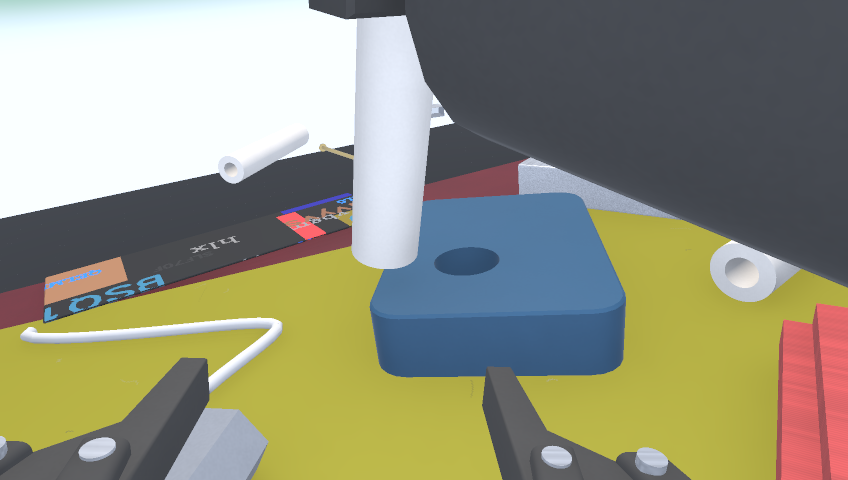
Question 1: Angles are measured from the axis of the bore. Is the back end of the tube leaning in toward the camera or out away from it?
toward

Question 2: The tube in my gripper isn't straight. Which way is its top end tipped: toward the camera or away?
Toward the camera.

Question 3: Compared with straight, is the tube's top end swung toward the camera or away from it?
The top end is swung toward the camera.

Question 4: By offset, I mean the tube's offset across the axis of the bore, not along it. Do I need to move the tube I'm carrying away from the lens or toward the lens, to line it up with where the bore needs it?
I need to move it away from the lens.

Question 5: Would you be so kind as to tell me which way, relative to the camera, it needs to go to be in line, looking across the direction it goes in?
Away from the camera

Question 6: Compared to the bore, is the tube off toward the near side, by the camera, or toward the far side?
Toward the near side, 10 mm.

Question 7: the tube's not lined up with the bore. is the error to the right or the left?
to the left

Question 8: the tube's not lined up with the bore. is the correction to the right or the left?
to the right

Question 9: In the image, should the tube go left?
No

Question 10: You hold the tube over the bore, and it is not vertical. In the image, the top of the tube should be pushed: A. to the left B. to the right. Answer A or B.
A
